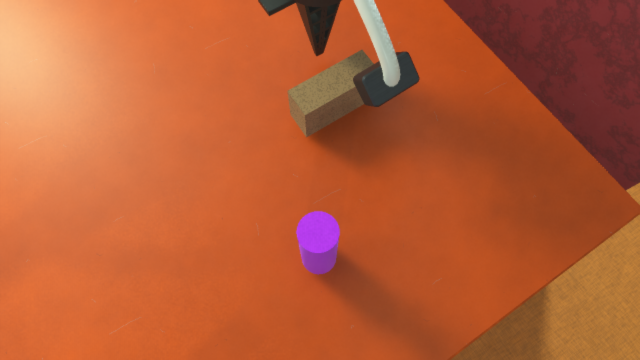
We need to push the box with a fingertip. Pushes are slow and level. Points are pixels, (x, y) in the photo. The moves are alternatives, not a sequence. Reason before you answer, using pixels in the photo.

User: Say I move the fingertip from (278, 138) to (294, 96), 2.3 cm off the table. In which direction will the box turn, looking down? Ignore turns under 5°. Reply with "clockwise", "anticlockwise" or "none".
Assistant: Center of mass: (333, 94)
Looking along the push, its line passes 3.8 cm left of the center of mass.
Pushing on the left turns it clockwise.
Answer: clockwise

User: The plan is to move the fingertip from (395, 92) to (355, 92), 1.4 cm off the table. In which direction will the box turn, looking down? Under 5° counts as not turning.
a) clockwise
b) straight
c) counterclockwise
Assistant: Center of mass: (333, 94)
Looking along the push, its line passes 0.8 cm right of the center of mass.
Pushing on the right turns it counterclockwise.
Answer: c
